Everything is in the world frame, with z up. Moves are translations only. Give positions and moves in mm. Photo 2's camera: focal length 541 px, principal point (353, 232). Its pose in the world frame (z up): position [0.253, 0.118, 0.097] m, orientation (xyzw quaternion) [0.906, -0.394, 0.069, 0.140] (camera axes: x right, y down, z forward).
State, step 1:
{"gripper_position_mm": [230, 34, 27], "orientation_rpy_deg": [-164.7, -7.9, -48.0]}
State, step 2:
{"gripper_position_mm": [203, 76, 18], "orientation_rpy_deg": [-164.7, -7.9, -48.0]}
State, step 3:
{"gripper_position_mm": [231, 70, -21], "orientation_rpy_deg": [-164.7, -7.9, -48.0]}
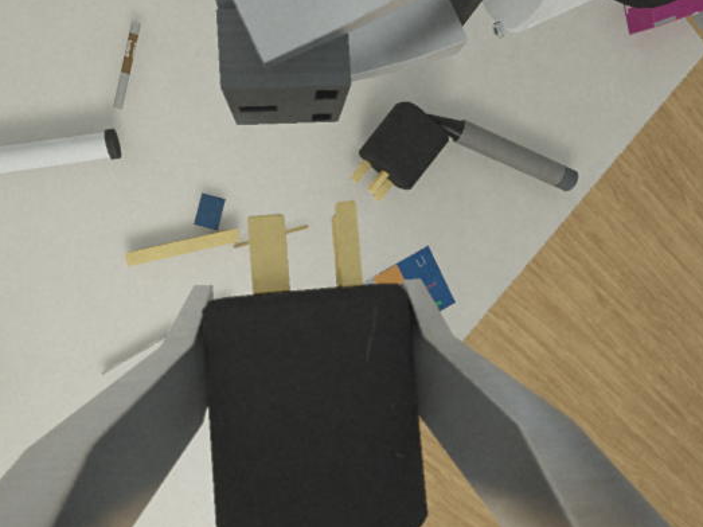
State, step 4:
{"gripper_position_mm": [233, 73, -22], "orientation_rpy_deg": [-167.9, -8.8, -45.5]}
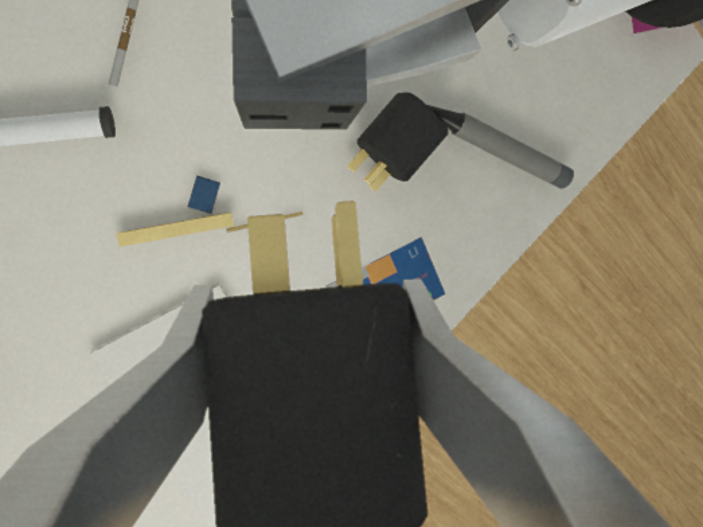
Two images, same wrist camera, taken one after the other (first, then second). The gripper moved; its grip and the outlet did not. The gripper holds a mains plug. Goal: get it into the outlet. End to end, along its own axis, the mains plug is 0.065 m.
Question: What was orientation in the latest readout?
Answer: [-167.9, -8.8, -45.5]
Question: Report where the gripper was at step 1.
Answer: [230, 34, 27]
